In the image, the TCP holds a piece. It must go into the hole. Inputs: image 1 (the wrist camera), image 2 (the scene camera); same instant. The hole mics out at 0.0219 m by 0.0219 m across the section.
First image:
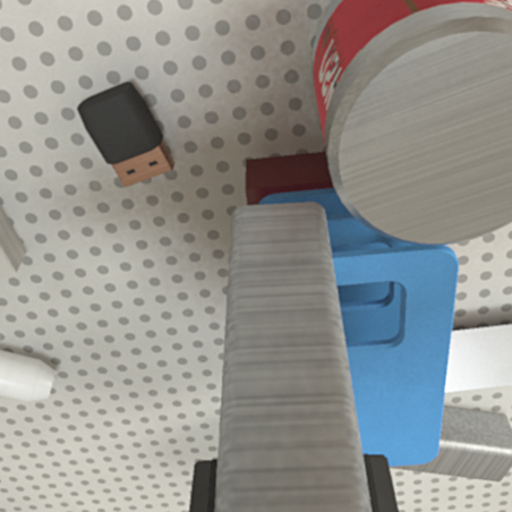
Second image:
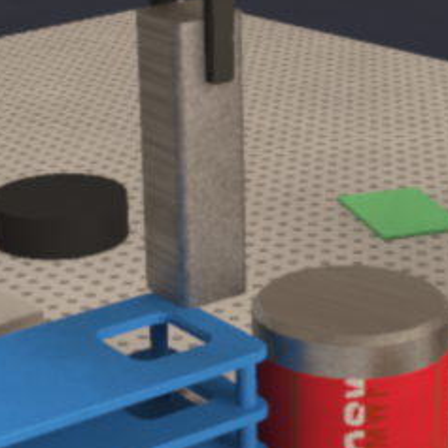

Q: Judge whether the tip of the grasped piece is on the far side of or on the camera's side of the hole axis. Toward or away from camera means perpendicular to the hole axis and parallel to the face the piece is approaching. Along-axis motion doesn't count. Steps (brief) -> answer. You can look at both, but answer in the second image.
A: The second image: tip at [196, 289], hole at [153, 336]
The first image: tip at [279, 242], hole at [358, 318]
Let g be the gap along the axis, d the offset away from the second image's camera, and s the offset to the right in the second image
s ≈ 11.5 mm
In the second image it looks 12.3 mm out along the axis: 0.91 g + 0.41 d - 0.01 s = 12.3
In the first image it looks -20.5 mm out along the axis: 0.69 g - 0.48 d - 0.54 s = -20.5
Solving: g = 0.1 mm, d = 30.0 mm
Answer: far side
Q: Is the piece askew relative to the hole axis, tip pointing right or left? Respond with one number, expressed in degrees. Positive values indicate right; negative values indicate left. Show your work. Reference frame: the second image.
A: Tip at [196, 289]
50 mm back along its center line: [191, 112]
If it were straight, that would be at [191, 112]
The difference has a component of 0.0 px right
At about 3.85 px/mm, that's 0.0 / 3.85 = 0.0 mm
Its back end leans asin(0.0 / 50) = 0° that way
Answer: 0
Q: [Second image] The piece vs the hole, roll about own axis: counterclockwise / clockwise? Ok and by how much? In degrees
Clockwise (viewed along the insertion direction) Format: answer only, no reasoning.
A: 3° clockwise
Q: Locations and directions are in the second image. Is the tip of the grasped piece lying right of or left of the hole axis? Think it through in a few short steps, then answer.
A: Tip at [196, 289], hole at [153, 336]
Gap along the axis ≈ 0.1 mm
Pushed straight in, it lands at [196, 289]
Its miss has a component of 43.9 px right
Scale that way ≈ 3.83 px/mm
Offset = 43.9 / 3.83 = 11.5 mm
Answer: right
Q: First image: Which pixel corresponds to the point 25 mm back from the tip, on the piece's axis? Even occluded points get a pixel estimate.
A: [282, 315]
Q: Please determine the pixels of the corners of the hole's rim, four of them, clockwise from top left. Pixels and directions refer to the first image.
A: [313, 290], [403, 282], [400, 345], [318, 351]
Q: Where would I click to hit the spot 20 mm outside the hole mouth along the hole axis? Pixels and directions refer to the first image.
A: [369, 377]
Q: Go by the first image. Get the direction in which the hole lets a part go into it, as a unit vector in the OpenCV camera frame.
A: [0.01, -0.62, 0.78]
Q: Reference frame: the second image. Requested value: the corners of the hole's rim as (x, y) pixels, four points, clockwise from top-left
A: [94, 333], [164, 311], [214, 338], [142, 361]
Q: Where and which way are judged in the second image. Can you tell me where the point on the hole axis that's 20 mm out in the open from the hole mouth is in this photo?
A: [151, 262]
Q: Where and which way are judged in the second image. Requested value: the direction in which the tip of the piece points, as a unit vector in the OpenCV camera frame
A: [0.05, 0.95, 0.31]
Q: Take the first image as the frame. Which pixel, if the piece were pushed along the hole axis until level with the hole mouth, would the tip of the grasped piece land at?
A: [279, 242]
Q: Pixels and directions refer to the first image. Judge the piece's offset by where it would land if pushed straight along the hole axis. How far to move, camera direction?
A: 27.3 mm away from the camera.
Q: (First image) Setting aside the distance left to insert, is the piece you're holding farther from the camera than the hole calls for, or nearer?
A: Nearer
